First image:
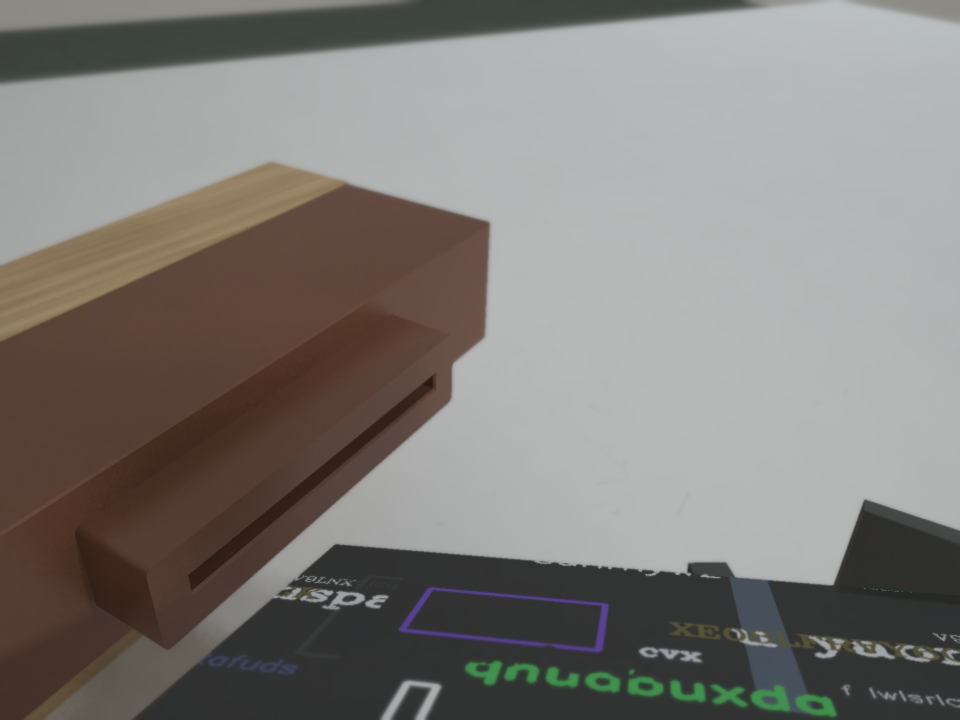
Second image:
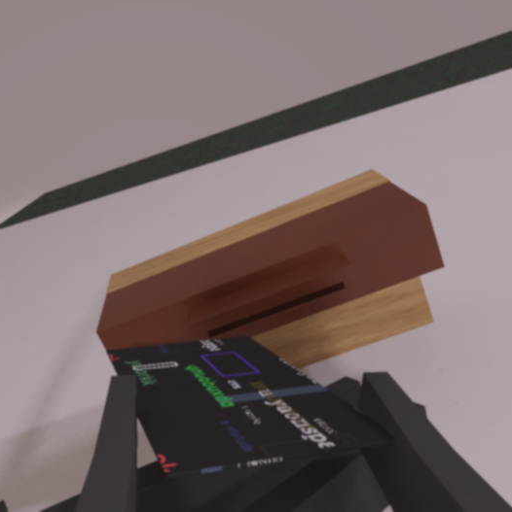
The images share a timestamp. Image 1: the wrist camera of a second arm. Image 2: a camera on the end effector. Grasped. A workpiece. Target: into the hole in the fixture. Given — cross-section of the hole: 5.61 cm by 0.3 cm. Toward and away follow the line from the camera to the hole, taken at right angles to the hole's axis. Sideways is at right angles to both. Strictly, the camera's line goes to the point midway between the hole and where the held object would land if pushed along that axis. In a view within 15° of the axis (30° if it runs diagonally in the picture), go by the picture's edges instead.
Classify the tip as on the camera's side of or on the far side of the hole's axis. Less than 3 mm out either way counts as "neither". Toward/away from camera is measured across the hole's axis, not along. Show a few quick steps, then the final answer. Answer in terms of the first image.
The first image: tip at (237, 630), hole at (333, 466)
The second image: tip at (179, 343), hole at (274, 311)
Let g be the gap along the axis, d the offset away from the first image's camera, and s the offset downward in the first image
s ≈ 22.7 mm
In the first image it looks -1.6 mm out along the axis: 0.85 g + 0.52 d - 0.05 s = -1.6
In the second image it looks -36.6 mm across the axis (right is positive): 0.62 d - 0.78 s = -36.6
Solving: g = 18.1 mm, d = -30.5 mm
Answer: camera's side

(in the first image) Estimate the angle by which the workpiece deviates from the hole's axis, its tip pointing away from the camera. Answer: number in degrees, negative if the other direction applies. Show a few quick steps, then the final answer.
If it were straight, the workpiece would be seen about 58° from end-on
It's seen about 64° from end-on
Its rear end leans 64 - 58 = 6° away from the camera, so its tip points towards the camera
Answer: -6

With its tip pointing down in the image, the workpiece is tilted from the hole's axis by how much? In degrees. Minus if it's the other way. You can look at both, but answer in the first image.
20

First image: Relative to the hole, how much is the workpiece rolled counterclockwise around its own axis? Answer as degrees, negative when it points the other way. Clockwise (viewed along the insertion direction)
-24
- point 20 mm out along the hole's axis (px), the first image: (442, 516)
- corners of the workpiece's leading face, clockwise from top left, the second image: (109, 349), (244, 336), (244, 338), (110, 351)
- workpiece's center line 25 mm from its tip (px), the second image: (200, 365)
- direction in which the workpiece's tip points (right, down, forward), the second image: [-0.23, -0.10, 0.97]
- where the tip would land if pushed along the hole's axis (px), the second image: (178, 320)
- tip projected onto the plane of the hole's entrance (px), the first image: (122, 562)

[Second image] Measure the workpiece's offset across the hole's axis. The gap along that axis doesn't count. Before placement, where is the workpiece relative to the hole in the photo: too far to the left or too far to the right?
It's too far to the left.

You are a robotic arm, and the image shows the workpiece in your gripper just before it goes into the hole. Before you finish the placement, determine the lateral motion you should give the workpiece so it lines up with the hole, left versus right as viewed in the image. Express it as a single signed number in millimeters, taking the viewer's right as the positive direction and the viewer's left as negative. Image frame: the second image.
+37.7 mm

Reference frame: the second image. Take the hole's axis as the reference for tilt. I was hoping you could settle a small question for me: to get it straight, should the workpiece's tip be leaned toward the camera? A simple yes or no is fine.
Yes

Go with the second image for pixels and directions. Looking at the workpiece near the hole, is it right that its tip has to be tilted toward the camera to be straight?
Yes
